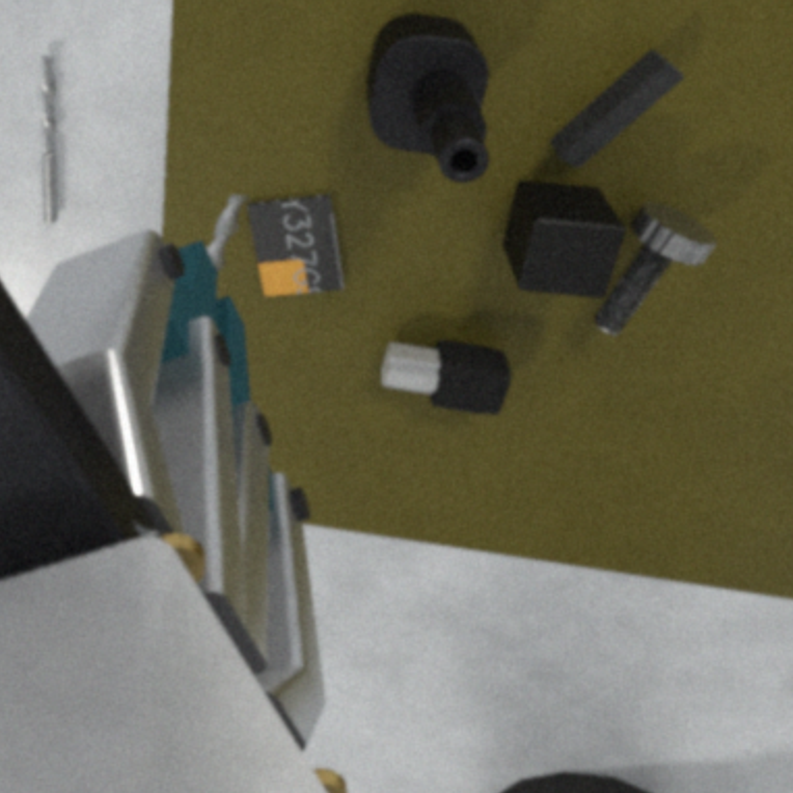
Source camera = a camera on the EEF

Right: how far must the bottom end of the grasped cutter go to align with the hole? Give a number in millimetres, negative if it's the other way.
+45
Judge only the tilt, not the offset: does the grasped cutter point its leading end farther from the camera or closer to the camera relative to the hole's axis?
closer
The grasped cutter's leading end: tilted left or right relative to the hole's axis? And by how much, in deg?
8.5° right
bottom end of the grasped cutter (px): (238, 198)
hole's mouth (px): (464, 162)
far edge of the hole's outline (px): (464, 174)
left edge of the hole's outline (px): (450, 163)
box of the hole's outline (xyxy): [450, 150, 478, 174]
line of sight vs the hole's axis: 28.3°
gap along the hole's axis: 7 mm
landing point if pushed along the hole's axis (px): (242, 182)
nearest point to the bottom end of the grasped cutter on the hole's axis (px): (470, 178)
